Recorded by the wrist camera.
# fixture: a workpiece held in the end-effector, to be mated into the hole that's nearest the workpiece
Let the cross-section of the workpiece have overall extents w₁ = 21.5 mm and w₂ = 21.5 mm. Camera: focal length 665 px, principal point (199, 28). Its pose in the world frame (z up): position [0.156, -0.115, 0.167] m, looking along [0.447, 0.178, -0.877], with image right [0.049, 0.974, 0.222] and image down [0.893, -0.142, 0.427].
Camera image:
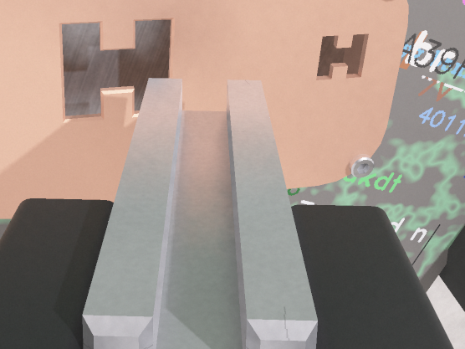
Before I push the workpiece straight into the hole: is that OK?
No. Swing the workpiece's tail end 10° to the right and 15° away from the viewer, pivoting on its tip. Move the workpiece 1.3 cm to the left and 0.8 cm toward the viewer. Then slide it straight in.

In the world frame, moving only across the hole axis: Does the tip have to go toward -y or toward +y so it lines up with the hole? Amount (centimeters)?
1.4 cm -y

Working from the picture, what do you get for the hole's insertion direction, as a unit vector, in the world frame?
[0.00, 0.00, -1.00]

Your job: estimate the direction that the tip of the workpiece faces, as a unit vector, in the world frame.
[0.22, 0.22, -0.95]

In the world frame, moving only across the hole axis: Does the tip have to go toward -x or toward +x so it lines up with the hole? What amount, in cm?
0.5 cm -x
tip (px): (203, 129)
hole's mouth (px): (118, 71)
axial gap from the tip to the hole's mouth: 1.8 cm
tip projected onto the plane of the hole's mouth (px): (184, 82)
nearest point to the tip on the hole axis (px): (129, 118)
